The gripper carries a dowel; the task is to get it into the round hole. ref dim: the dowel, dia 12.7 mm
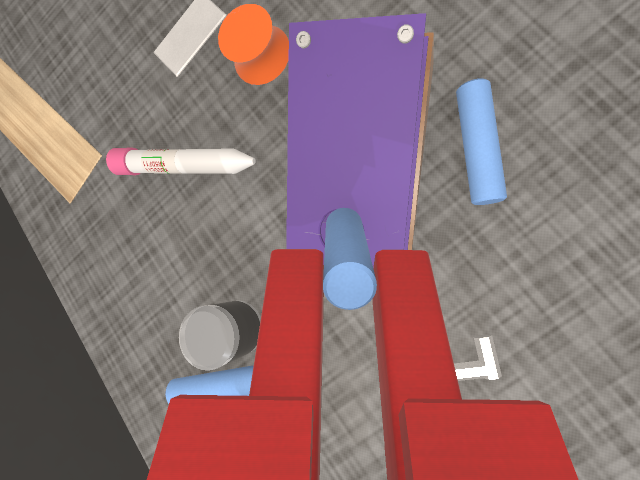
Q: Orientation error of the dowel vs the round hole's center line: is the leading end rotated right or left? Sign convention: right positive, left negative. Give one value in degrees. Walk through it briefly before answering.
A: Leading end at (343, 224)
30 mm back along its center line: (347, 258)
If it were straight, that would be at (317, 242)
The difference has a component of 28.7 px right
At about 3.49 px/mm, that's 28.7 / 3.49 = 8.2 mm
Its rear end leans asin(8.2 / 30) = 16° that way, so its leading end points left
=> -16
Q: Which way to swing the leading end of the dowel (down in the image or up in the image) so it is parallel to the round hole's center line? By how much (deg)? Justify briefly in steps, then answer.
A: Leading end at (343, 224)
30 mm back along its center line: (347, 258)
If it were straight, that would be at (317, 242)
The difference has a component of 15.0 px down in the image
At about 3.5 px/mm, that's 15.0 / 3.5 = 4.3 mm
Its rear end leans asin(4.3 / 30) = 8° that way, so its leading end points up in the image
=> down, 8 deg
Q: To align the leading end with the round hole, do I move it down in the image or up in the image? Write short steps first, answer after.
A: Leading end at (343, 224), round hole at (341, 232)
Gap along the axis ≈ 3.1 mm
Pushed straight in, it lands at (346, 222)
Its miss has a component of 9.9 px up in the image
Scale that way ≈ 2.71 px/mm
Offset = 9.9 / 2.71 = 3.7 mm
=> down
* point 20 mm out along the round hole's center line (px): (324, 244)
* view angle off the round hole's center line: 18 deg
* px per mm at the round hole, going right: 2.7
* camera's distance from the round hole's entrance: 13.3 cm
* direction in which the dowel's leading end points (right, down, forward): [0.02, -0.38, 0.93]
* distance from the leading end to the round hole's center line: 4.1 mm
